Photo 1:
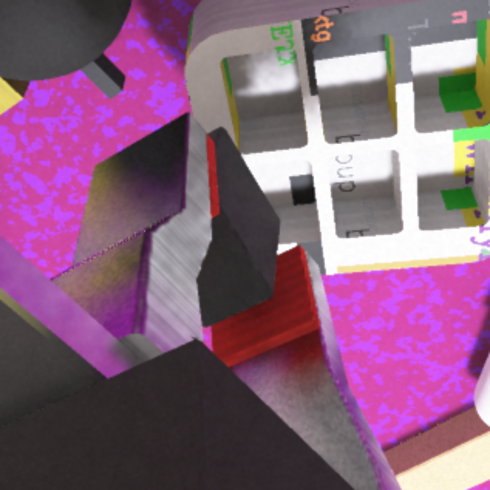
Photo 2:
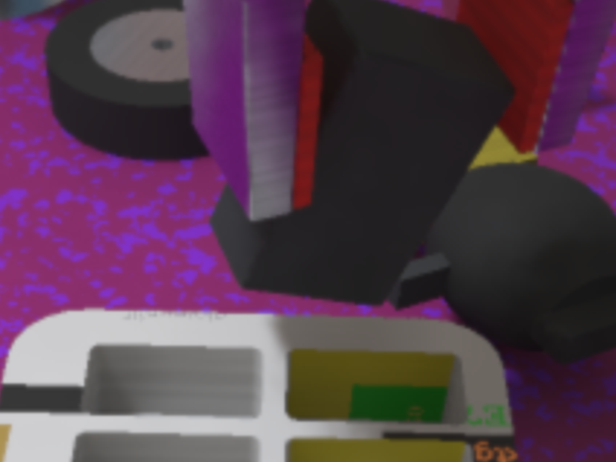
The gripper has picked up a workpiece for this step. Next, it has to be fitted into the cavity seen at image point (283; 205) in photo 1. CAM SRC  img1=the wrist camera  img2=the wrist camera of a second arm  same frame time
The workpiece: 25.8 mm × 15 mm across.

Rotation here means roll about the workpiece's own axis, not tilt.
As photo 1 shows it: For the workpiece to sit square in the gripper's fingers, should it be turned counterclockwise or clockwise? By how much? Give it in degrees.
3° counterclockwise
